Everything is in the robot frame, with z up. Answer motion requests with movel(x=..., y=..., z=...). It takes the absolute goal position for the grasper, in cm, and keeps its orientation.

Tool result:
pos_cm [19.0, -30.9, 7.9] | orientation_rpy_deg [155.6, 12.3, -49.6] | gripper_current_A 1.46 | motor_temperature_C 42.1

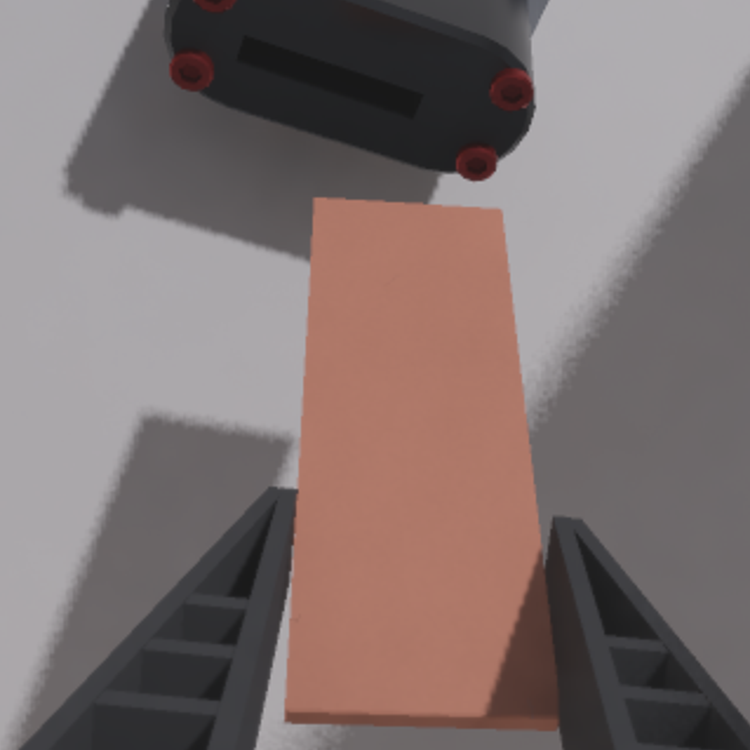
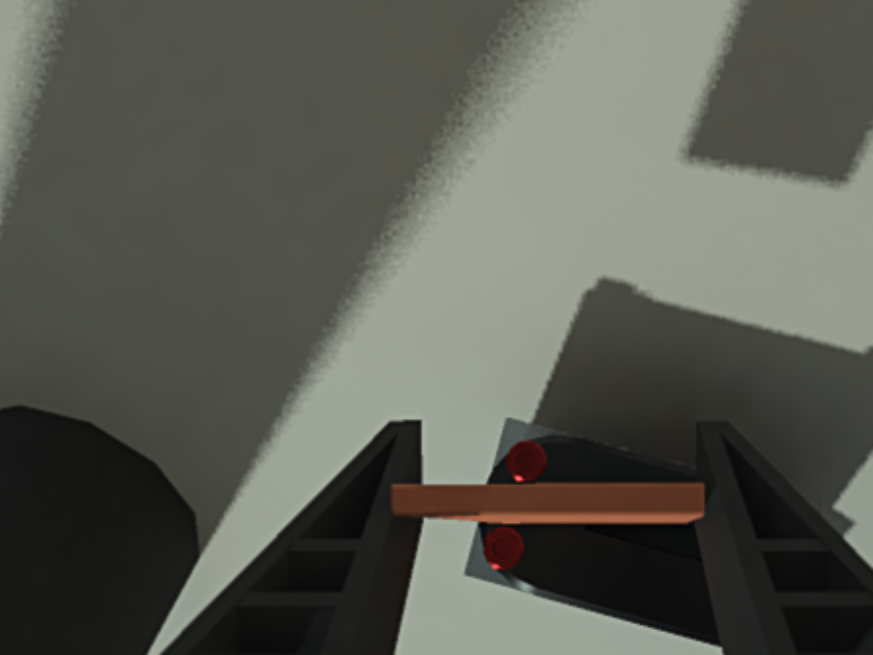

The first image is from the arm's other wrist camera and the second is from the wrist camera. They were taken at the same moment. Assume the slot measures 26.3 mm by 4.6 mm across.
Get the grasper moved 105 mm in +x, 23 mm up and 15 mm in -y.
movel(x=29.5, y=-32.4, z=10.2)
